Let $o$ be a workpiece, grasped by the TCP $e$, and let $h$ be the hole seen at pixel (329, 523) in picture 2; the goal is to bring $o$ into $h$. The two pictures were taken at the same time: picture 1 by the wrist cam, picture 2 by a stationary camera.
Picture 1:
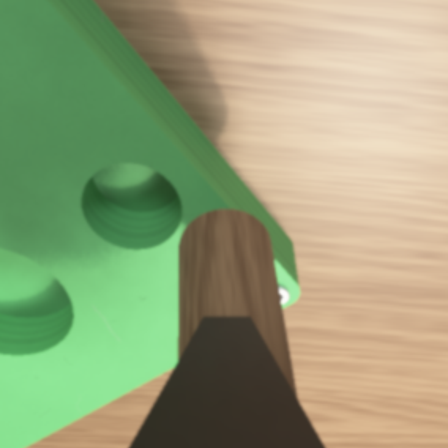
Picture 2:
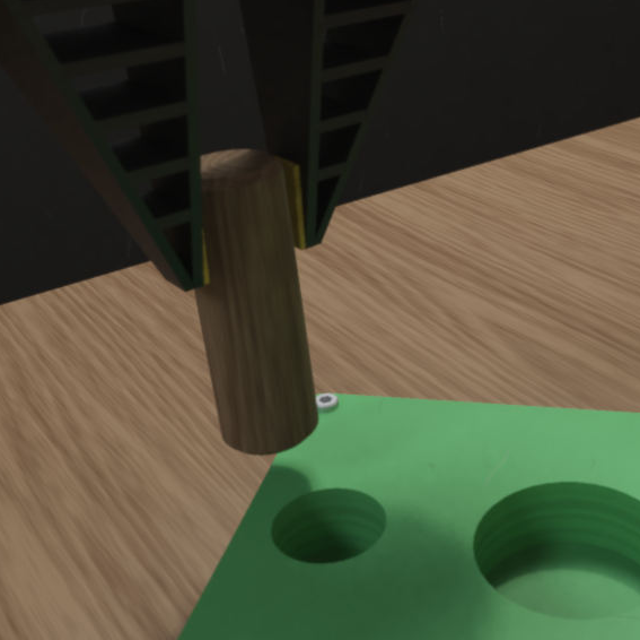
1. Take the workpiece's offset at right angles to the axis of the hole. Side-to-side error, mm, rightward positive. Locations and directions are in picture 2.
-9 mm
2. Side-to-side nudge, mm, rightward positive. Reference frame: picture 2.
9 mm
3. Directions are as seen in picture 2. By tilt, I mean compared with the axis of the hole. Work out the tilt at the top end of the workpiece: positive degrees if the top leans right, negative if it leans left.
-2.1°
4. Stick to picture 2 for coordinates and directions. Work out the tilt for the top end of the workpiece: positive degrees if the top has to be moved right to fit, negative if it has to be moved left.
+2.1°
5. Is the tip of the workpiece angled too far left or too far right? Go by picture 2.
Too far right
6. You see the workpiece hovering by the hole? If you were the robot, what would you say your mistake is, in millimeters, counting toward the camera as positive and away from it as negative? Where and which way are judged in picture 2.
-19 mm
